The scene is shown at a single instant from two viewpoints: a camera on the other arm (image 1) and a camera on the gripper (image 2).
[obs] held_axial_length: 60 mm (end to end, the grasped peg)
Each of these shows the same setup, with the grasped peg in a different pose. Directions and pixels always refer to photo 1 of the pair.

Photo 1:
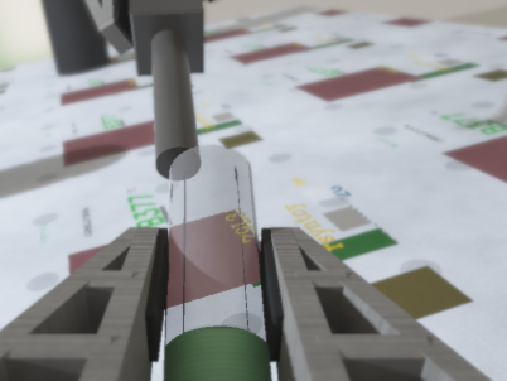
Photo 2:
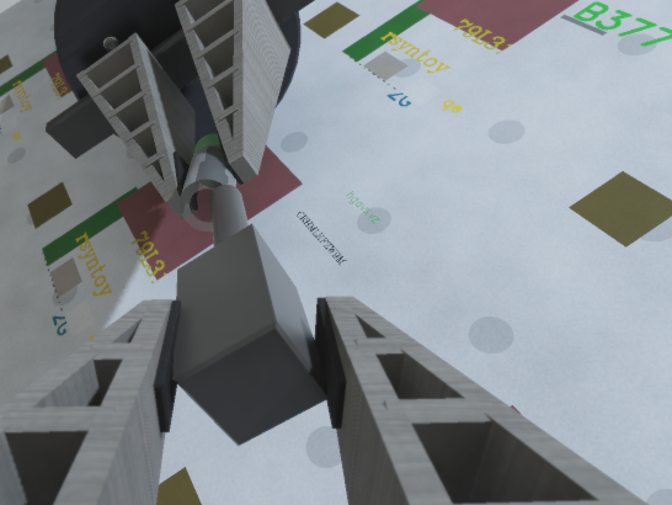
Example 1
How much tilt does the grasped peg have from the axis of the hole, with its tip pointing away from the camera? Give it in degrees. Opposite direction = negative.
-3
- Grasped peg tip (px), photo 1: (178, 164)
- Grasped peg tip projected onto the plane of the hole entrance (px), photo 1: (178, 176)

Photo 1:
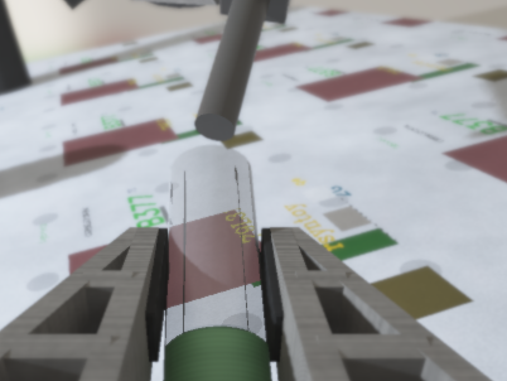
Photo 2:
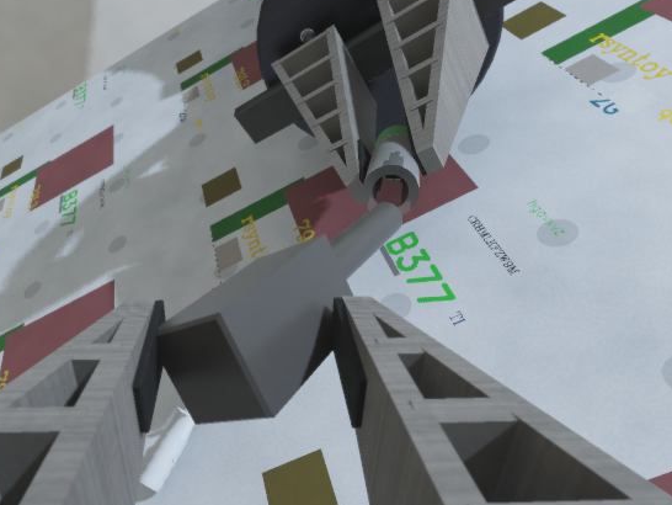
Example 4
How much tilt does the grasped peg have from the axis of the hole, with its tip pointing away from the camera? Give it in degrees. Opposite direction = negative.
+9
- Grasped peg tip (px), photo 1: (214, 127)
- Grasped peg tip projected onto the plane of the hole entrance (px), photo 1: (216, 180)

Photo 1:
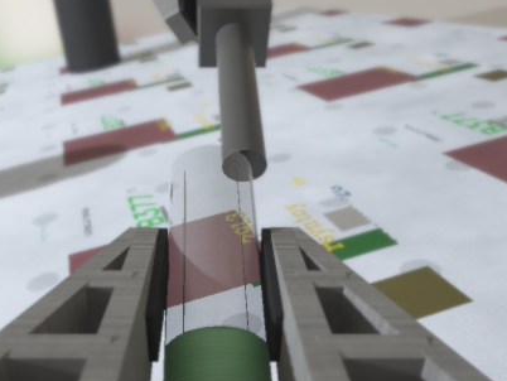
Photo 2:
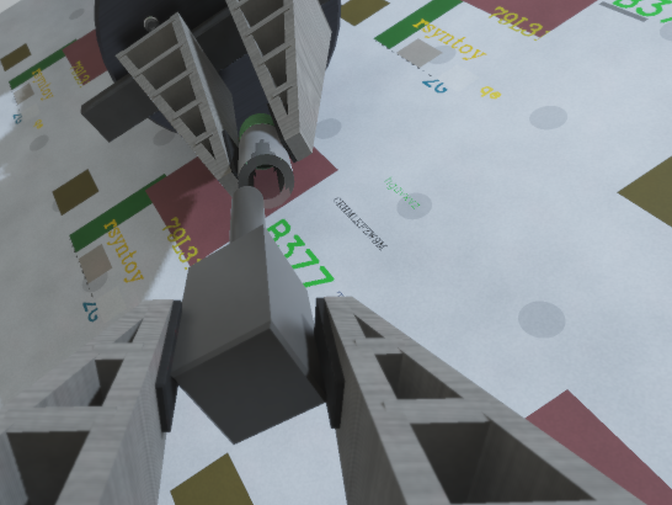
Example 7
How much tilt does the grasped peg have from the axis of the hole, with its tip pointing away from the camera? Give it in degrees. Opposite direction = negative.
0
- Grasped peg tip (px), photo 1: (244, 166)
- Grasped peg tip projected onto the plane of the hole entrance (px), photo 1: (245, 177)
